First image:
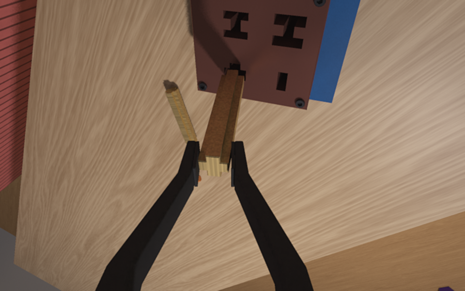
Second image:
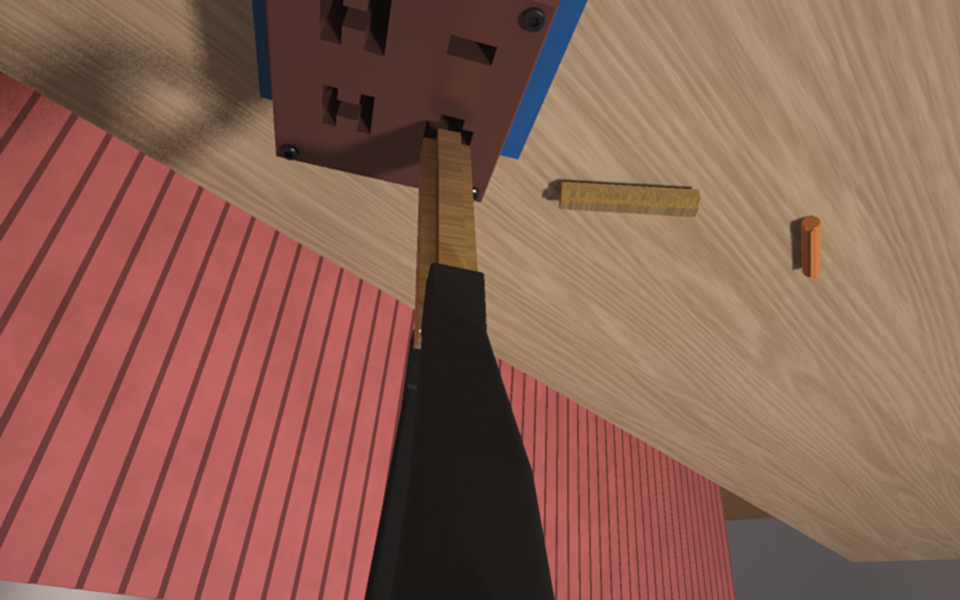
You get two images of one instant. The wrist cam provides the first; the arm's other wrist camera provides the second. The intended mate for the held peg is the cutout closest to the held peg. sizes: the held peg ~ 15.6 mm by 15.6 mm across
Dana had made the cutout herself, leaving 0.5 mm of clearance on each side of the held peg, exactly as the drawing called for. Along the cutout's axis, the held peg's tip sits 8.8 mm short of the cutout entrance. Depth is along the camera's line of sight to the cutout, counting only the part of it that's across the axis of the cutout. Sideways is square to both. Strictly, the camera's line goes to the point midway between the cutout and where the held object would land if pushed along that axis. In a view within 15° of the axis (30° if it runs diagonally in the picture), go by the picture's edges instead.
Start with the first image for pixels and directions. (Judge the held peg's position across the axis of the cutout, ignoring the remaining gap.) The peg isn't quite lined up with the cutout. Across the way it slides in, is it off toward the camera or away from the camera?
toward
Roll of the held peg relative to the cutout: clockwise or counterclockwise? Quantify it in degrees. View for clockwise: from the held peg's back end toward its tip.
0°
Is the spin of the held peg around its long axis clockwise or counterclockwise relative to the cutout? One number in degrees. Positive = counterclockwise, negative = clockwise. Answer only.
0
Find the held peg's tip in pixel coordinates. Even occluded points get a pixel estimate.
[233, 79]
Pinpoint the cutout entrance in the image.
[234, 74]
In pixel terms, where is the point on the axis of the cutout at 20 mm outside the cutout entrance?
[225, 87]
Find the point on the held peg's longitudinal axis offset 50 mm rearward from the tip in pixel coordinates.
[222, 126]
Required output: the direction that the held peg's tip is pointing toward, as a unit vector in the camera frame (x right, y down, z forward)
[0.13, -0.71, 0.69]
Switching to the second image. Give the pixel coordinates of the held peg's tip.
[444, 149]
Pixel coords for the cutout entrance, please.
[448, 134]
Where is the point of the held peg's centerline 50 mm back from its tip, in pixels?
[446, 255]
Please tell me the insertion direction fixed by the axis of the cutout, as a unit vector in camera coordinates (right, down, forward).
[0.07, -0.85, 0.52]
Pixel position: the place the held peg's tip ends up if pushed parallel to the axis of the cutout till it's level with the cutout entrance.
[447, 131]
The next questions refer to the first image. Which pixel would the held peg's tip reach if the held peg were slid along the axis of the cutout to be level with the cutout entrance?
[236, 73]
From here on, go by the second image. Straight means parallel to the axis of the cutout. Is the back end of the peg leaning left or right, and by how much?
Right, 5°
